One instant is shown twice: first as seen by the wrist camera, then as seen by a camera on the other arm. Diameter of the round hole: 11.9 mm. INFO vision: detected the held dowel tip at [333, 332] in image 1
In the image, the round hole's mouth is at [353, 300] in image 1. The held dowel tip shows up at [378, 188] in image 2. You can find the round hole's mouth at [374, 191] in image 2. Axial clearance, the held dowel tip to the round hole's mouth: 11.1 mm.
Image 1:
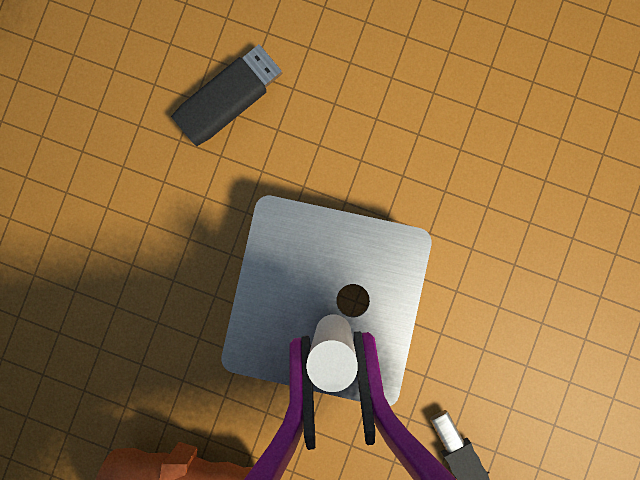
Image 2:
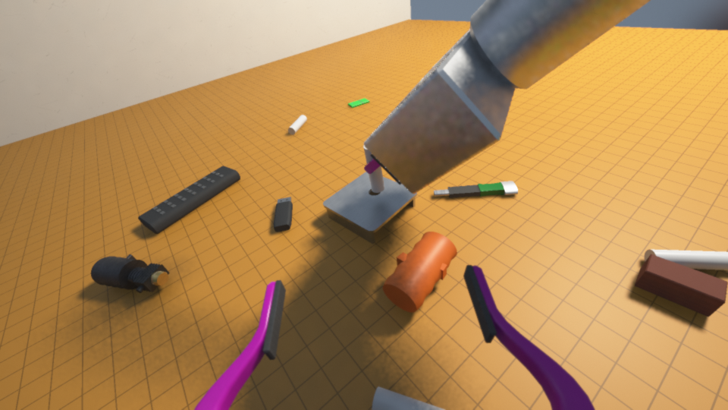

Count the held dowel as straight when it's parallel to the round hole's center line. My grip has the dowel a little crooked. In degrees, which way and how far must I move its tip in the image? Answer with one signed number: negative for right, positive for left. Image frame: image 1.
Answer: 2°
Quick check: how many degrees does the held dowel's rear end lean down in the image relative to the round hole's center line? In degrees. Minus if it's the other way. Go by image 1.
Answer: -1
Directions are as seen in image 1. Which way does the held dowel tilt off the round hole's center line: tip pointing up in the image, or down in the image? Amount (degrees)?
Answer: Down, 1 degree
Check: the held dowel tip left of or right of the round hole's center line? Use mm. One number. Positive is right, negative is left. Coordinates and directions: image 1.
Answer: -7
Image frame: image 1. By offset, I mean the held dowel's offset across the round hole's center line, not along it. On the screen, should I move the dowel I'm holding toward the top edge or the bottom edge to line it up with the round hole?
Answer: top
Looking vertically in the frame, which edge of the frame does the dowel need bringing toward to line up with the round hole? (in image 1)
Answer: The top edge
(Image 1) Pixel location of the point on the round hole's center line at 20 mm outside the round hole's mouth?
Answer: [357, 308]
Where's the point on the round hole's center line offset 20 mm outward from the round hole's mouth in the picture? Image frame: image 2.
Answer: [372, 174]
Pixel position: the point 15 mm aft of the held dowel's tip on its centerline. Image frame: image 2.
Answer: [375, 174]
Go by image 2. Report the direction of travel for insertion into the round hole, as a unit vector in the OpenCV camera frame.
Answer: [0.14, 0.76, 0.63]
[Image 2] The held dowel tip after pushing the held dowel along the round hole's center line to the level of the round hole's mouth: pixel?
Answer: [379, 198]
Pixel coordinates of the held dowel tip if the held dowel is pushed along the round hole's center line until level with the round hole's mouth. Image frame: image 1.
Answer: [332, 326]
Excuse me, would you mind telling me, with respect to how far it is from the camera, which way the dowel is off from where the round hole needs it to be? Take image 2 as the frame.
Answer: Too near the camera
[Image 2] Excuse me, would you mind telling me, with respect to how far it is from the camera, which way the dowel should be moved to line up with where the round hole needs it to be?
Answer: Farther from the camera
